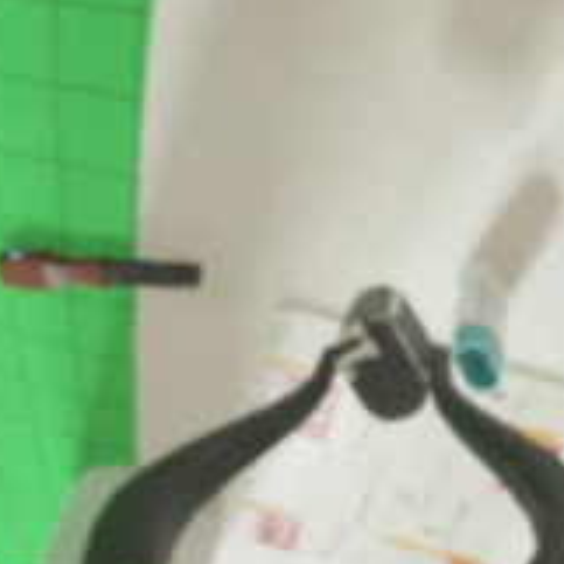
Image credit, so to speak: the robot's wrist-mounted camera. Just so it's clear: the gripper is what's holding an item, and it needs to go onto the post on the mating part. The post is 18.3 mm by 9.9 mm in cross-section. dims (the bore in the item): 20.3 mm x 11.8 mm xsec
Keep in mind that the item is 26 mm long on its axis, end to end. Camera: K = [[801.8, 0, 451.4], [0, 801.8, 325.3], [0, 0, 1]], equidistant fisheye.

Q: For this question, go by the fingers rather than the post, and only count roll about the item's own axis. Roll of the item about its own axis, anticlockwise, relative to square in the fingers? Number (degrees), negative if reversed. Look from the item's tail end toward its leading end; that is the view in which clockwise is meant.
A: +29
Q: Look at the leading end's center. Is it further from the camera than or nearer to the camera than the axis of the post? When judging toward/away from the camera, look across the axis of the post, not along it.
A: nearer
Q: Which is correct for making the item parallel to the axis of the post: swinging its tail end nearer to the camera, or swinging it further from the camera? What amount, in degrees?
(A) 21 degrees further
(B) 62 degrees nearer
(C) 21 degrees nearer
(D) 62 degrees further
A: A
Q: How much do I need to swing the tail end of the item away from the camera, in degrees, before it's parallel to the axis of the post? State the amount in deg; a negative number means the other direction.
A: +21
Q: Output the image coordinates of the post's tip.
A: (476,369)
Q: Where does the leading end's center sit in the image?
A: (390,330)
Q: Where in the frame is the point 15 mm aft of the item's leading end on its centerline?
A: (385,353)
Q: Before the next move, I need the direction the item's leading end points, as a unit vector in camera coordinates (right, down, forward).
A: [0.00, -0.33, 0.94]
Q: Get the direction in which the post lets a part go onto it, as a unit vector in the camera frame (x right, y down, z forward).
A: [0.08, -0.64, 0.77]
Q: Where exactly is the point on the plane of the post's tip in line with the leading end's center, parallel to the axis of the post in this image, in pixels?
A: (395,307)
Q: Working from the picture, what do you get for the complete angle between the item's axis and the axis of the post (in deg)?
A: 21 degrees
